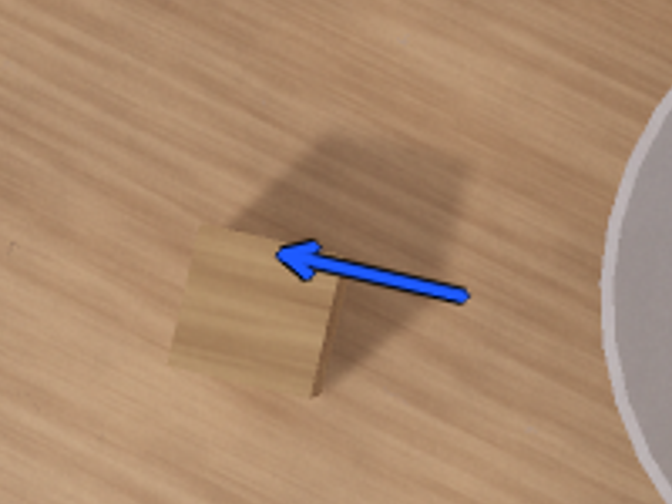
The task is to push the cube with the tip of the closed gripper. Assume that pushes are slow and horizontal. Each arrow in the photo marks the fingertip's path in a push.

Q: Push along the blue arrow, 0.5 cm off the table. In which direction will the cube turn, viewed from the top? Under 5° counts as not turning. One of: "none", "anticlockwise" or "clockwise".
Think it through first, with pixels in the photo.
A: The push goes from (462, 296) to (284, 254).
In the photo, it goes mostly left.
The center of mass is at (263, 311). Projected to the push's height, it's at (268, 312).
The push's line passes above the center of mass.
Pushing left, above the center of mass, turns it counterclockwise.
Answer: anticlockwise
